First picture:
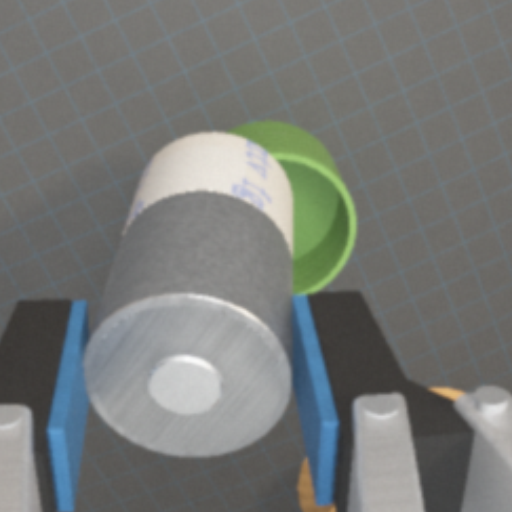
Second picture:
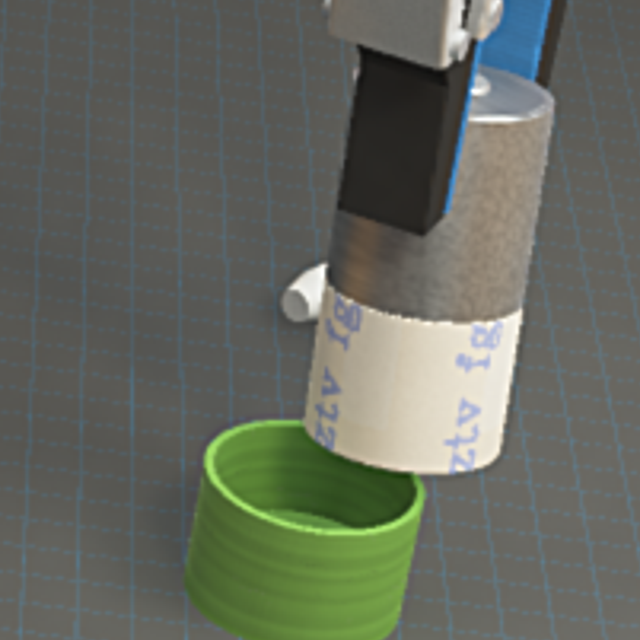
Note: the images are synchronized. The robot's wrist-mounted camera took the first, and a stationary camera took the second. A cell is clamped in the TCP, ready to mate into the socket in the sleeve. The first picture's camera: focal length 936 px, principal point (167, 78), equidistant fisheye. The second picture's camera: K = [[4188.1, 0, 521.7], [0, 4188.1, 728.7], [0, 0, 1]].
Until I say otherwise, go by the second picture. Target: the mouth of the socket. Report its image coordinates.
(315, 476)
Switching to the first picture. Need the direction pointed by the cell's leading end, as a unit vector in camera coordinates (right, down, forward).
[0.12, -0.34, 0.93]
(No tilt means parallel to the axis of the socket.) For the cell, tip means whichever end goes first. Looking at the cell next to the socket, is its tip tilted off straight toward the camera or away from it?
Its tip is tilted off toward the camera.
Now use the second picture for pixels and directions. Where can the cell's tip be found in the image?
(401, 437)
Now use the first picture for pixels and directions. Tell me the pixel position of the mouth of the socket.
(274, 231)
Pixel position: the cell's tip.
(214, 202)
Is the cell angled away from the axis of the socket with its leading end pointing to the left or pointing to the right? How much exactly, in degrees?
7.1 deg right
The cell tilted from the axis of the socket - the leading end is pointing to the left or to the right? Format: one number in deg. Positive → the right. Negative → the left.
7.1
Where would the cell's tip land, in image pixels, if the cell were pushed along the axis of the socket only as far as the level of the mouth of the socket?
(213, 193)
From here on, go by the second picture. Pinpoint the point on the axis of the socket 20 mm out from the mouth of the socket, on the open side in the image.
(336, 371)
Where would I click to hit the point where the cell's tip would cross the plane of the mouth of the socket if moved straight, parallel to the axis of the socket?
(396, 463)
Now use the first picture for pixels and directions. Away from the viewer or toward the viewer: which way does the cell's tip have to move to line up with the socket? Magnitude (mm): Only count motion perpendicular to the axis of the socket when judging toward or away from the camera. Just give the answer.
11 mm away
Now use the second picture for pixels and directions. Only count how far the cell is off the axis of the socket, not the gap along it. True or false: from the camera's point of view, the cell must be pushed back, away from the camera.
False
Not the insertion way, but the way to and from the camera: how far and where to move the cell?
10 mm closer to the camera
